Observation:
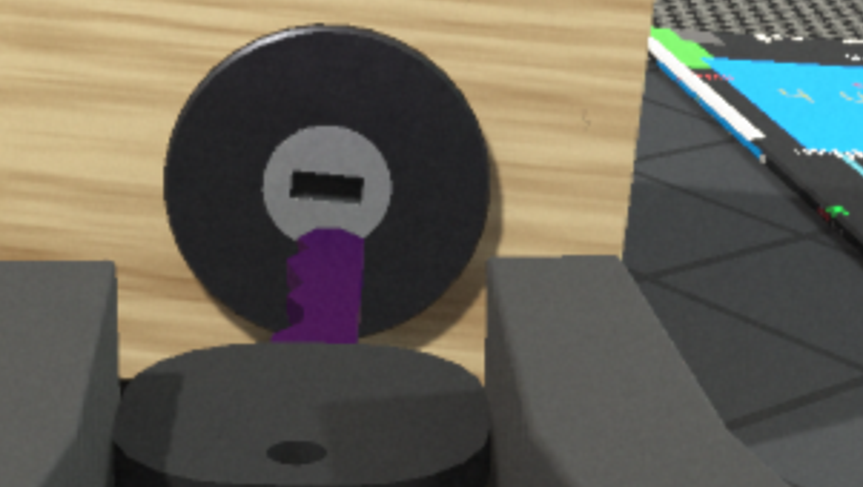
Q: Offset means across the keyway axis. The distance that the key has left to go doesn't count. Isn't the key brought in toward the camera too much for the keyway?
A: Yes
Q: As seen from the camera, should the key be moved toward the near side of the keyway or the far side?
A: far
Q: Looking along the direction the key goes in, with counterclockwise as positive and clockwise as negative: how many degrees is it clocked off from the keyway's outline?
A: 6°
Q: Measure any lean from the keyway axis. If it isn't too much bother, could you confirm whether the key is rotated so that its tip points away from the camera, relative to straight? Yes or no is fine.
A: Yes
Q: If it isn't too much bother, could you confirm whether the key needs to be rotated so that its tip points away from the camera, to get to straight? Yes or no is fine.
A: No
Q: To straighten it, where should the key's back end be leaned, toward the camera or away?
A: It should be leaned away from the camera.
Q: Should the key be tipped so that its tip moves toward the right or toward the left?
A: Its tip should move toward the left.
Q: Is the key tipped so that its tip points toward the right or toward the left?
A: Its tip points toward the right.
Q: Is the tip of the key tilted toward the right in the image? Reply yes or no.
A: yes
